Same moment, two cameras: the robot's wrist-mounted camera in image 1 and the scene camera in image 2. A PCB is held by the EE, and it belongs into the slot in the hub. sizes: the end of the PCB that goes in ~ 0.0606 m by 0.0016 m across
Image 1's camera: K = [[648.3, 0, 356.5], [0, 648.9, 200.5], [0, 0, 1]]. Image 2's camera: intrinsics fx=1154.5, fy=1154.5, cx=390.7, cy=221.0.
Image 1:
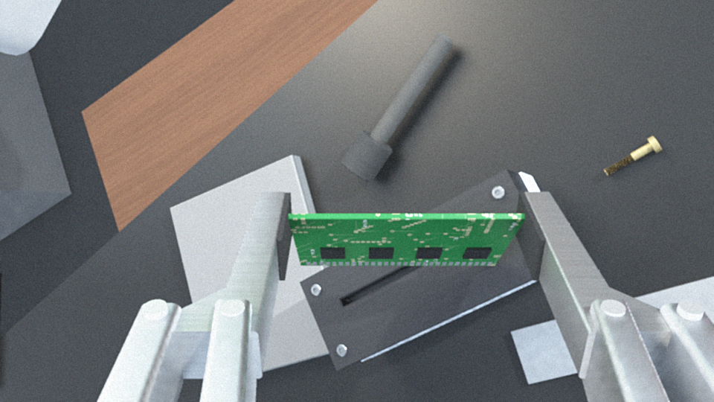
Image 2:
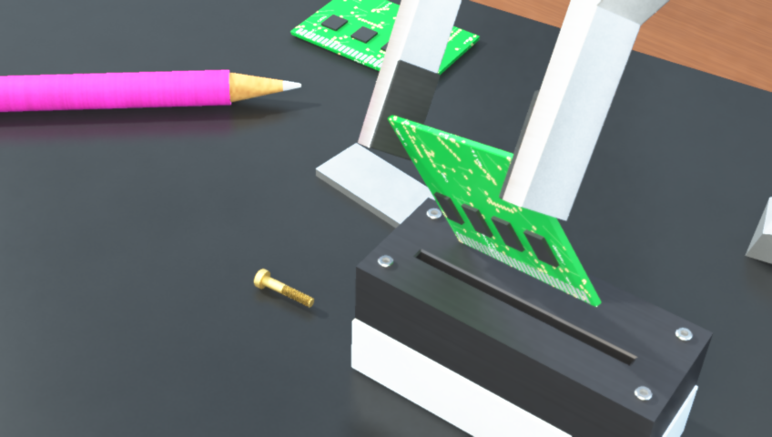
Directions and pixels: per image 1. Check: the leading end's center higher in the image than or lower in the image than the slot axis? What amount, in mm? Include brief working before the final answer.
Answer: Leading end at (397, 263), slot at (415, 265)
Gap along the axis ≈ 13.5 mm
Pushed straight in, it lands at (413, 261)
Its miss has a component of 3.9 px toward the top of the picture
Scale that way ≈ 3.04 px/mm
Offset = 3.9 / 3.04 = 1.3 mm
Answer: Higher, 1.3 mm

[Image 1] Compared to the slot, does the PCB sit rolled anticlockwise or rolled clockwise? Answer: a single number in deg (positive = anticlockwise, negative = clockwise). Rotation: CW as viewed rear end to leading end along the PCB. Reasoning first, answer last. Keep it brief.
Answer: Across its leading end, its midline runs from (304, 263) to (491, 263)
Matched to the slot, that would run from (309, 297) to (481, 230)
So it's rolled about 22° clockwise
Answer: -22

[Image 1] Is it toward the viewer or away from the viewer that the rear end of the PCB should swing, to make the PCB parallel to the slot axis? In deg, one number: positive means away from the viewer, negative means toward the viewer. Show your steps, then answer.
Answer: Leading end at (397, 263)
30 mm back along its center line: (404, 230)
If it were straight, that would be at (355, 268)
The difference has a component of 46.3 px toward the viewer
At about 3.37 px/mm, that's 46.3 / 3.37 = 13.7 mm
Its rear end leans asin(13.7 / 30) = 27° that way, so its leading end points away from the viewer
Answer: 27

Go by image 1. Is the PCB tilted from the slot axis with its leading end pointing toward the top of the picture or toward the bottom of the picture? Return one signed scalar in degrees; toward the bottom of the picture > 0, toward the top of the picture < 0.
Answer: 16

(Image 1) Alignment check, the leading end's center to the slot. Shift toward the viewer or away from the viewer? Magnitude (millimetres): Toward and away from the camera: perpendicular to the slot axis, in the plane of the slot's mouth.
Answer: Toward, 0.5 mm
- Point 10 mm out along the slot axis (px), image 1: (403, 266)
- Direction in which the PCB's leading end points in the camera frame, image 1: [0.00, 0.39, 0.92]
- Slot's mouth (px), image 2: (520, 304)
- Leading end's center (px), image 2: (524, 269)
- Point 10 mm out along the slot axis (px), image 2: (525, 276)
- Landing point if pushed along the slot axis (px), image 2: (518, 308)

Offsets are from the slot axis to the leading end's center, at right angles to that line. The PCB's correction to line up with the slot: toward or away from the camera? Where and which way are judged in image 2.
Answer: Away
